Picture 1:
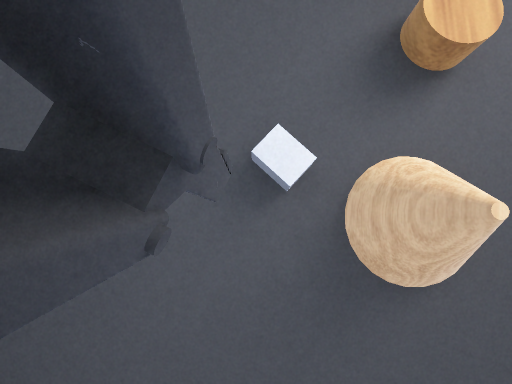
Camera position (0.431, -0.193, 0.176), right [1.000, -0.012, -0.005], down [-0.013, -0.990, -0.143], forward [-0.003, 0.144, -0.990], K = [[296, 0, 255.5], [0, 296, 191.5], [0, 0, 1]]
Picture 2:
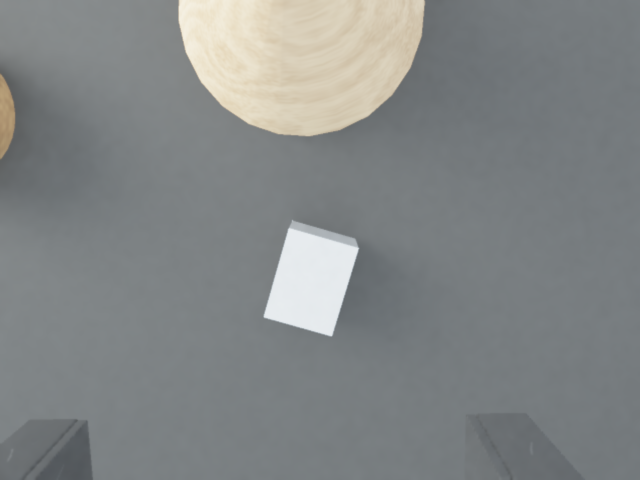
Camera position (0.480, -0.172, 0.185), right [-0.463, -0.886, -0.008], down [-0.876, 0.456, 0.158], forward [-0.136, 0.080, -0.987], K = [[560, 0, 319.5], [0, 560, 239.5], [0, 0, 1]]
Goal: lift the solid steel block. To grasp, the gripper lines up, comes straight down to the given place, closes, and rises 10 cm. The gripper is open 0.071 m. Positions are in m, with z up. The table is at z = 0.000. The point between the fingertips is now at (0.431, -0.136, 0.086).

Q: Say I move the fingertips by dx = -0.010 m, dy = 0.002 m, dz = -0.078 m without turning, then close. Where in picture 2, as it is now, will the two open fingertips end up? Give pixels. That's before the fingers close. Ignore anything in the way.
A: (199, 363) and (413, 360)

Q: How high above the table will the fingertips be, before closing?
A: 0.008 m

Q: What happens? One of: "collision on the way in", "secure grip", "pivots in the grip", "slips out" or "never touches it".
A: never touches it
